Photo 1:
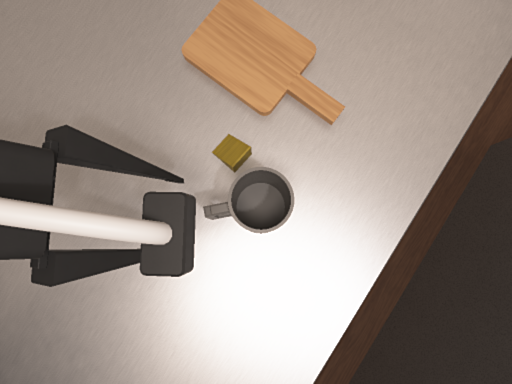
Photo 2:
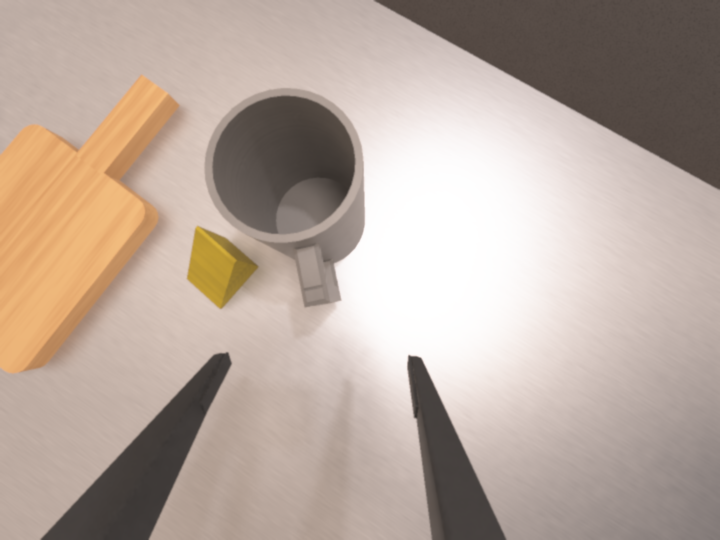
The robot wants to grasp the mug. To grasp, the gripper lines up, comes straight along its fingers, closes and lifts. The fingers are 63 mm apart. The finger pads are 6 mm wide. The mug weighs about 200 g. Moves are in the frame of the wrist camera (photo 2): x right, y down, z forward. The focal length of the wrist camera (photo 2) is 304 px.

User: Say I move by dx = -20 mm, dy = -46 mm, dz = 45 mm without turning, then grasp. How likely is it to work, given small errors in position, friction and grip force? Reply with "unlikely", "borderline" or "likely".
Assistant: likely
